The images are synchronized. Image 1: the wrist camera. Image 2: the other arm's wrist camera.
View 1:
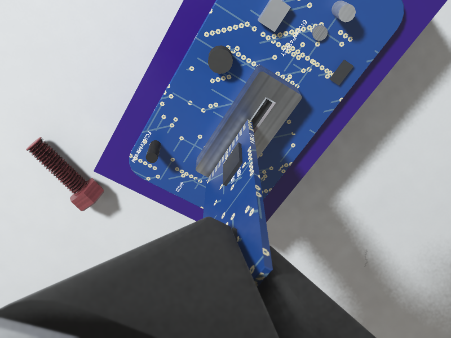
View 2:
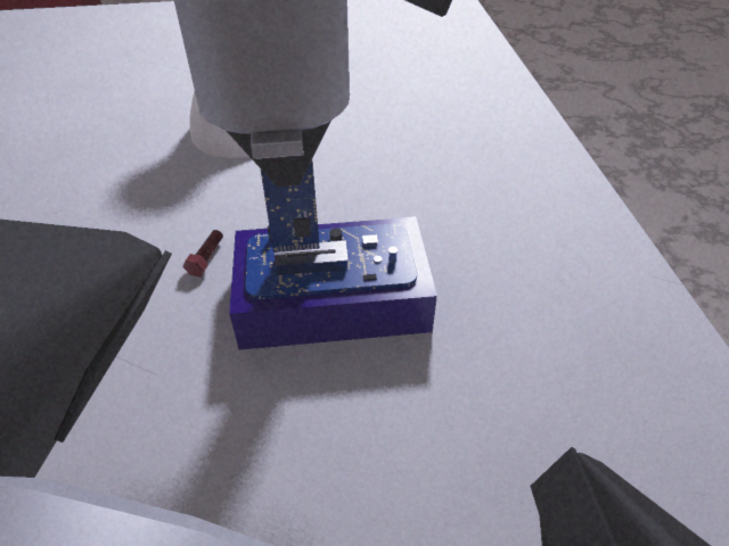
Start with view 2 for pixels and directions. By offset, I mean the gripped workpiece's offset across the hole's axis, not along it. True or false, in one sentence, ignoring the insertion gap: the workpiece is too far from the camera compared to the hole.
True, it is too far from the camera.

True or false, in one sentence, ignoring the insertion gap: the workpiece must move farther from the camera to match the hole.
False, it must not move farther from the camera.

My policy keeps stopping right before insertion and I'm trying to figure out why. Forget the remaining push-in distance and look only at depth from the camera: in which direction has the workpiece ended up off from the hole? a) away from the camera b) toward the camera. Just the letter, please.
a

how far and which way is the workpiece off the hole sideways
7 mm left
